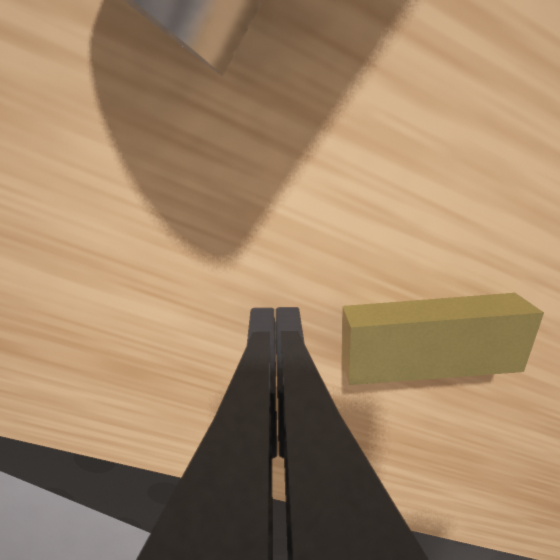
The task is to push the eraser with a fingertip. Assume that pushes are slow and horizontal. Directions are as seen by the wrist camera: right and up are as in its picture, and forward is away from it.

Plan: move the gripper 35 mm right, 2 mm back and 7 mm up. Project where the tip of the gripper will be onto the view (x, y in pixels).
(400, 313)

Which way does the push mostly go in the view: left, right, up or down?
right

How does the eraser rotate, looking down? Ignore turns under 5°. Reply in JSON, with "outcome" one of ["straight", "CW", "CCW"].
{"outcome": "CW"}

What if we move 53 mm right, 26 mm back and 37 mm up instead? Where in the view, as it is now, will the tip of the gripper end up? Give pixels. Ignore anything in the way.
(525, 183)
